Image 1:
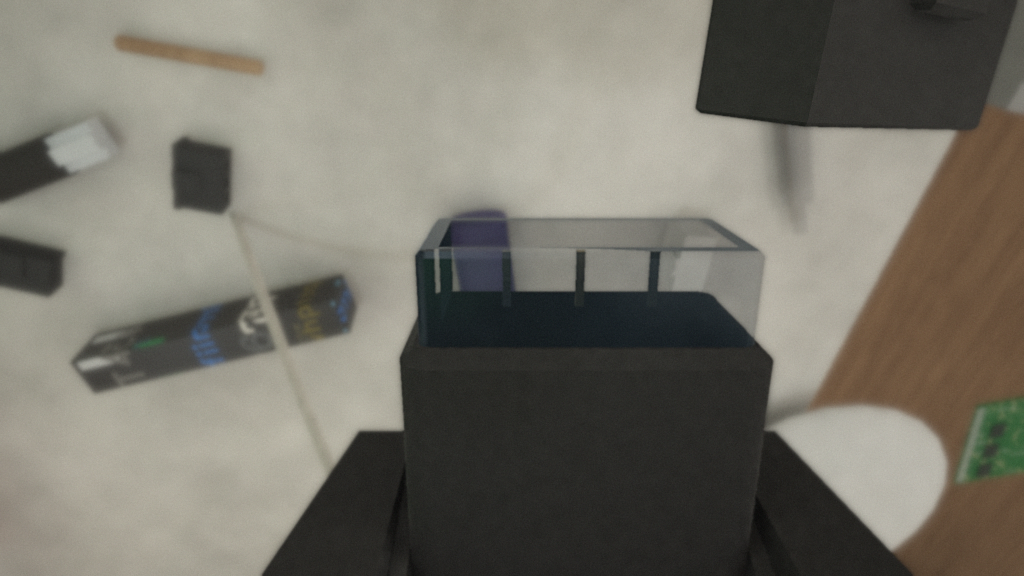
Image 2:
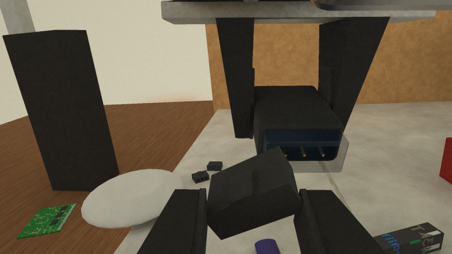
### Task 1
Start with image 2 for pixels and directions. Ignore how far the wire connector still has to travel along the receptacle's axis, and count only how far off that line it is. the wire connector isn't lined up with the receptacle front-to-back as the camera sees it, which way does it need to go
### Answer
back, away from the camera
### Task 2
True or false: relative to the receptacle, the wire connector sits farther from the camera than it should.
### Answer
False
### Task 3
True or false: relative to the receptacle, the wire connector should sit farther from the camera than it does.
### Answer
True
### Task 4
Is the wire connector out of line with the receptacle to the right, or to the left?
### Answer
left
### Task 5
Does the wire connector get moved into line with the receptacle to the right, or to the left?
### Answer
right
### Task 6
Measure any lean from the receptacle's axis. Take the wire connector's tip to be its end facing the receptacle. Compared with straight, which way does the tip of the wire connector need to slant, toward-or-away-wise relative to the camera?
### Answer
Toward the camera
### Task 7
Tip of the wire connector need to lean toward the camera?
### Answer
Yes
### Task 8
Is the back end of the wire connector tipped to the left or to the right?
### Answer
left
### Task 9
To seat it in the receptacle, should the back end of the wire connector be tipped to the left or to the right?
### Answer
right
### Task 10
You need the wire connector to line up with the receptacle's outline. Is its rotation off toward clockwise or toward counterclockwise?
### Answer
It's off toward counterclockwise.
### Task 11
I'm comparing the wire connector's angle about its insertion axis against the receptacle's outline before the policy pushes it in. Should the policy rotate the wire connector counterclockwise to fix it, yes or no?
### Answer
No.
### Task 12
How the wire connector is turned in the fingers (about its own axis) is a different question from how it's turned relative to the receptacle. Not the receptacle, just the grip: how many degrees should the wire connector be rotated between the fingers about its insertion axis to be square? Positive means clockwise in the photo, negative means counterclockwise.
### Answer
31°
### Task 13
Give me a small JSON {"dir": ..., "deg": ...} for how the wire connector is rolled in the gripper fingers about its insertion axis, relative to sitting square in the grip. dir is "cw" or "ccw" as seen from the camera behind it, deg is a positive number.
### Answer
{"dir": "ccw", "deg": 31}
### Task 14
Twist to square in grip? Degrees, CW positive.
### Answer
+31°
